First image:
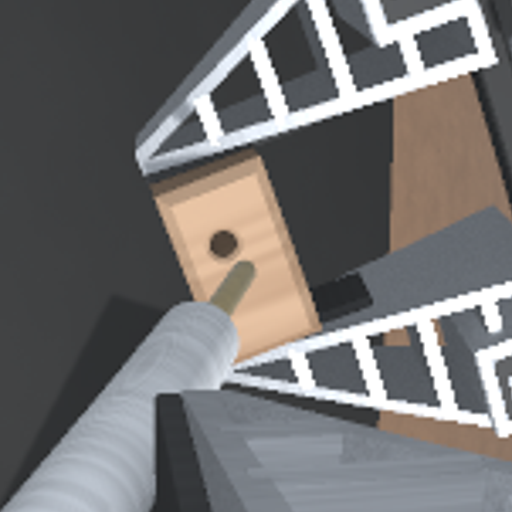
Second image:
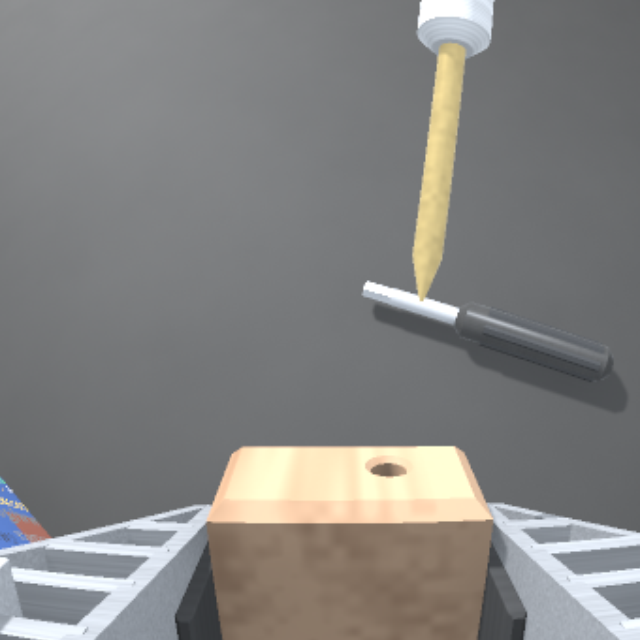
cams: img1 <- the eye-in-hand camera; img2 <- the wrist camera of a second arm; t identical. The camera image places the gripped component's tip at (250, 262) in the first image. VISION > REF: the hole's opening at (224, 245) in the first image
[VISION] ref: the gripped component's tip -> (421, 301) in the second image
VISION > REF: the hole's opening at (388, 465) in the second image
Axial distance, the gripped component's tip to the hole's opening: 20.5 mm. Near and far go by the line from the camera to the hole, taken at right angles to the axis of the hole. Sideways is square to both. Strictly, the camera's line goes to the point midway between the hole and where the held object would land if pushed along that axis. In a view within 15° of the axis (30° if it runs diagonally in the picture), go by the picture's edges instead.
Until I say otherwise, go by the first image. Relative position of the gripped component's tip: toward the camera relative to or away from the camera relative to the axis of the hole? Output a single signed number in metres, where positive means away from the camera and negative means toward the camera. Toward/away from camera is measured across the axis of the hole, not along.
-0.003

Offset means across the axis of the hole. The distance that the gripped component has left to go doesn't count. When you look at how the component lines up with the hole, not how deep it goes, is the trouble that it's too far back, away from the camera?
No

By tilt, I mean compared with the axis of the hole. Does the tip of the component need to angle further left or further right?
Further left

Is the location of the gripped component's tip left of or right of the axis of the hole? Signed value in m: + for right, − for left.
0.002

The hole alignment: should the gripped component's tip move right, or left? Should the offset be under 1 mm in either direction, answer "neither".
left

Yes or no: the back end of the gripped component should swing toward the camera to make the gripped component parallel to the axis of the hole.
no
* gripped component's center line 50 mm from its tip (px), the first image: (160, 395)
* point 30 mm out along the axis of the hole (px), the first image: (258, 308)
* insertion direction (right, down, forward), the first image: [-0.02, -0.18, 0.98]
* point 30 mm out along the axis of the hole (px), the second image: (393, 213)
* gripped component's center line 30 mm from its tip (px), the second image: (451, 60)
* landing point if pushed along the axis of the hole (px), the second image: (415, 471)
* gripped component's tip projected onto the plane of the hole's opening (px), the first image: (227, 224)
